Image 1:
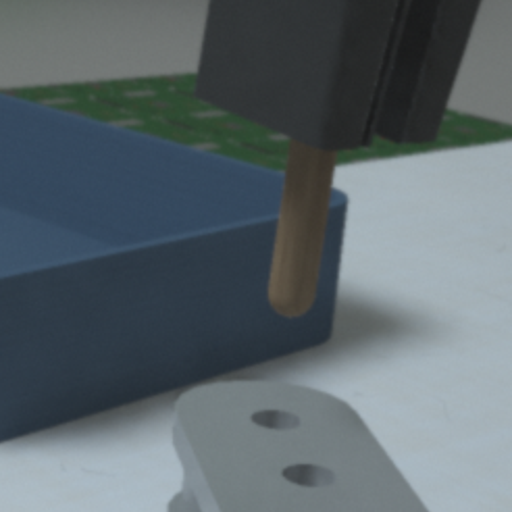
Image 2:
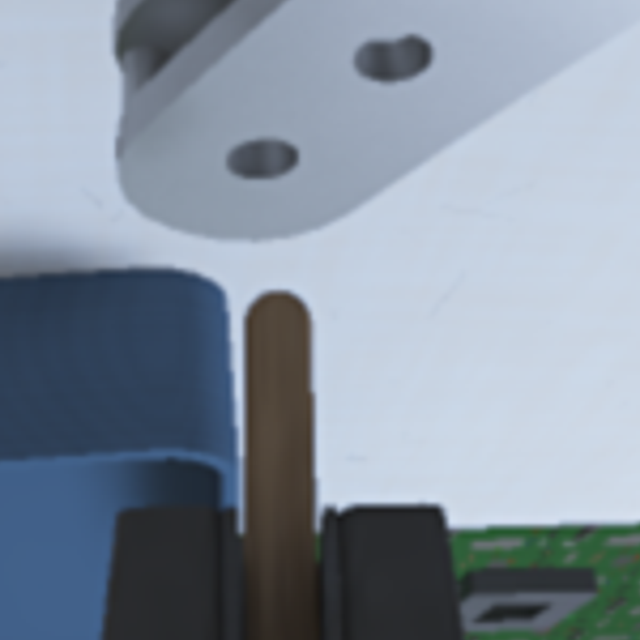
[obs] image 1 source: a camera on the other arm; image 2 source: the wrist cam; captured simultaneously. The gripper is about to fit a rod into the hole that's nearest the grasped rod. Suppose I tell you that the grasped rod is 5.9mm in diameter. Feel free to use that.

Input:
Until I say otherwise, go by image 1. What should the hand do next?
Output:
Swing the rod's tail end 2° left and 3° to the near side, pivoting on its tip. Then slide it straight in.
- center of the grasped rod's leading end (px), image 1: [288, 315]
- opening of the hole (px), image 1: [276, 419]
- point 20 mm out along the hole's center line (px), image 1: [292, 271]
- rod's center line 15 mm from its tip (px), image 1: [306, 196]
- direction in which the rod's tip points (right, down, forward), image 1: [-0.11, 0.89, 0.44]
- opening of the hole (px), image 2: [262, 159]
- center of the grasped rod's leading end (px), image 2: [277, 293]
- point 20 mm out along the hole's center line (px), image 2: [279, 353]
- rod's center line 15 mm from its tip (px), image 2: [279, 454]
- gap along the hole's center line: 14.4 mm
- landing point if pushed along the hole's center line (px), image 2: [265, 157]
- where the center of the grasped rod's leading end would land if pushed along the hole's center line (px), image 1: [277, 420]
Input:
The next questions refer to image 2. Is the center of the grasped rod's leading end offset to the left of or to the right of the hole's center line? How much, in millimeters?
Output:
right, 0.2 mm
